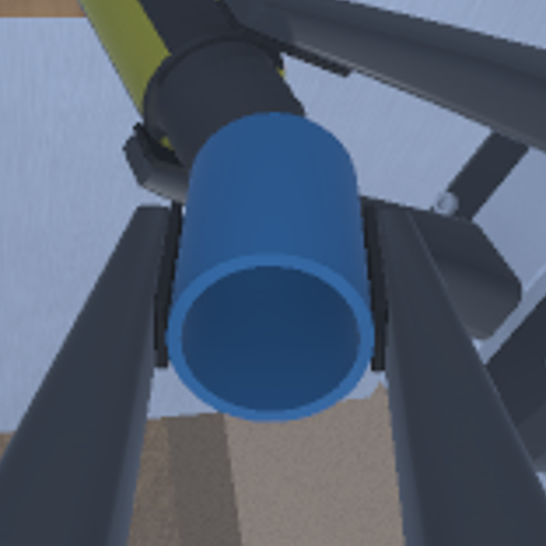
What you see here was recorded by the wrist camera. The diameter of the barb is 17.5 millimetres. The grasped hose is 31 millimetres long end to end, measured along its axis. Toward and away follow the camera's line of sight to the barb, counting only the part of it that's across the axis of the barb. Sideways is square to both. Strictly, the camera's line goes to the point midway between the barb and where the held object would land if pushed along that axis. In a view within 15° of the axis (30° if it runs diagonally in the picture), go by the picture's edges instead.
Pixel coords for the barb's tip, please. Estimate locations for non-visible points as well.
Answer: [254, 155]
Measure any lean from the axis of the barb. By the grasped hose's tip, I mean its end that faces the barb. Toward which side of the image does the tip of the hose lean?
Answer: Right
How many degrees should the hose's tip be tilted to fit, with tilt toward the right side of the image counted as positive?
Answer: -16°
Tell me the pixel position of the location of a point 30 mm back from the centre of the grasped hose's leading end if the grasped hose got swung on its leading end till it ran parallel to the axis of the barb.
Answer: [387, 368]
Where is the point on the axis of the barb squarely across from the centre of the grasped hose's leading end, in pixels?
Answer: [274, 186]
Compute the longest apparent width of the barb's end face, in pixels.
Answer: 106 px
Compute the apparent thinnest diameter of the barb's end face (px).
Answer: 71 px
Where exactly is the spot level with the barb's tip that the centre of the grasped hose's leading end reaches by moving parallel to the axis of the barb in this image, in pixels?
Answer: [254, 155]
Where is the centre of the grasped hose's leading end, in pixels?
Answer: [273, 186]
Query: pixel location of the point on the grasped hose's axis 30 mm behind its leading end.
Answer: [270, 334]
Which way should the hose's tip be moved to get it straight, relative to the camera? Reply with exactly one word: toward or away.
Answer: toward
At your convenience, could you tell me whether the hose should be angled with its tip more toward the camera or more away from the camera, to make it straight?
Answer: Toward
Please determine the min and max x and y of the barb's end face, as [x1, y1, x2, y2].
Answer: [205, 113, 303, 196]
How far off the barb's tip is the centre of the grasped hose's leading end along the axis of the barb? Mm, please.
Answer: 6.1 mm
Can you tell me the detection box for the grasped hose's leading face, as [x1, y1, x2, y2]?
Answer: [190, 111, 356, 256]
